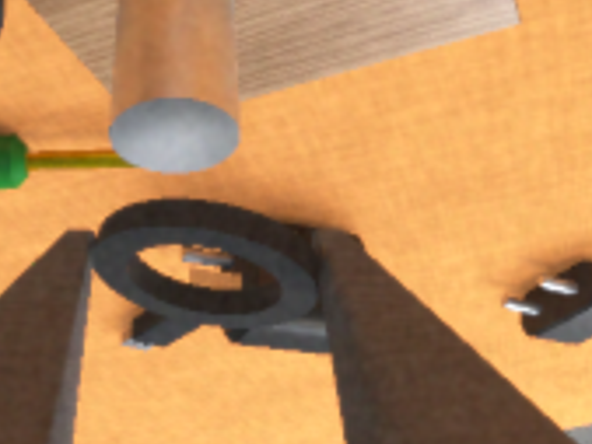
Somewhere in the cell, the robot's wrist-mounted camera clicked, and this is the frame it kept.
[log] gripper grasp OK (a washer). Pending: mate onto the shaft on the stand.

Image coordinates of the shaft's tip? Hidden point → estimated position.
[174, 137]
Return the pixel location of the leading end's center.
[208, 255]
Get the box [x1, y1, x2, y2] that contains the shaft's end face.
[109, 97, 240, 172]
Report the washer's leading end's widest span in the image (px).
225
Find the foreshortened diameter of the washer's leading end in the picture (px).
99
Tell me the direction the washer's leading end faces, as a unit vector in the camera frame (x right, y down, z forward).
[0.18, -0.83, 0.52]
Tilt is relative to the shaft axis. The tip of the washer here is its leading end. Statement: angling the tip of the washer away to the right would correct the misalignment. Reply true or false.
false
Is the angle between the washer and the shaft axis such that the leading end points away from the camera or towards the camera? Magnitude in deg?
1° towards
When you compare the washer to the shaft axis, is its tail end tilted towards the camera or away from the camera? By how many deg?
1° away
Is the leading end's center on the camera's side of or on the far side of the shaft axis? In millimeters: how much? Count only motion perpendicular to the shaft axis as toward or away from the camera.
16.4 mm to the far side
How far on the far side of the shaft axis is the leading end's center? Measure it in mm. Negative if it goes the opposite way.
16.4
